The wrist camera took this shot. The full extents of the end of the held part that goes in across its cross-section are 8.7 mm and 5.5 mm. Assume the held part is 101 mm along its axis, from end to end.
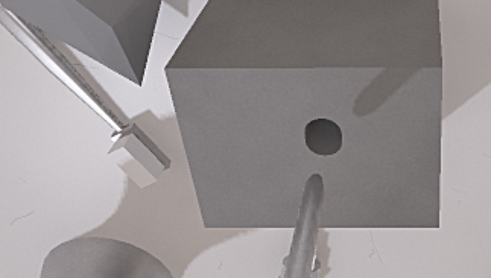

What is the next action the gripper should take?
It's lined up and straight, so guide it straight in.
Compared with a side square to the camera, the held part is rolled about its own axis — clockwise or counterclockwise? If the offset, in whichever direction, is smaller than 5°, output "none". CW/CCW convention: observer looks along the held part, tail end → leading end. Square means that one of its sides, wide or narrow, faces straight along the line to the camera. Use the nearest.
Counterclockwise
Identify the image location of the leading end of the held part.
(316, 180)
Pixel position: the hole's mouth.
(323, 137)
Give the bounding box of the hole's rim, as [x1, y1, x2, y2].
[304, 118, 342, 155]
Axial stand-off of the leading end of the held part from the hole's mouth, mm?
17.2 mm
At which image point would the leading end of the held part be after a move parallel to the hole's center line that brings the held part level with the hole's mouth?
(324, 142)
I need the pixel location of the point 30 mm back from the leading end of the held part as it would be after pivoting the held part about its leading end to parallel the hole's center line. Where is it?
(299, 263)
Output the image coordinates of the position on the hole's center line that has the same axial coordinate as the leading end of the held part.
(315, 174)
